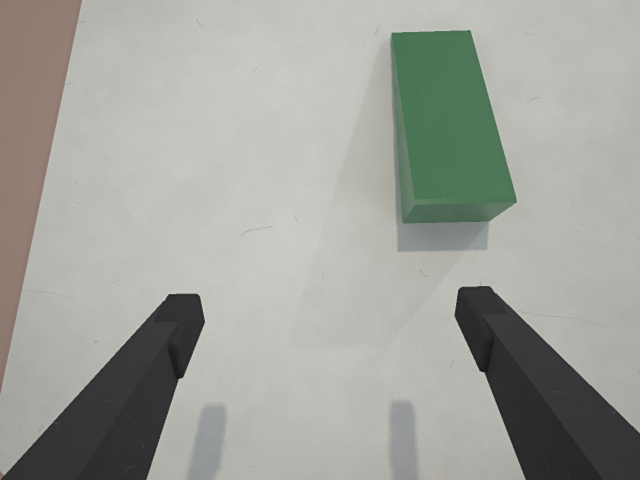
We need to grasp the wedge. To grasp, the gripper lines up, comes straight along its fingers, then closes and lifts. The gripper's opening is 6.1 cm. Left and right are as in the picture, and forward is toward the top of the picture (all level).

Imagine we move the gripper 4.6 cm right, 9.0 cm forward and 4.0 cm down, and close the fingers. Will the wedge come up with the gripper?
No.

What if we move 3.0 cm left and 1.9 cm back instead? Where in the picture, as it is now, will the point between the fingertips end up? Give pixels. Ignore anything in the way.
(199, 389)
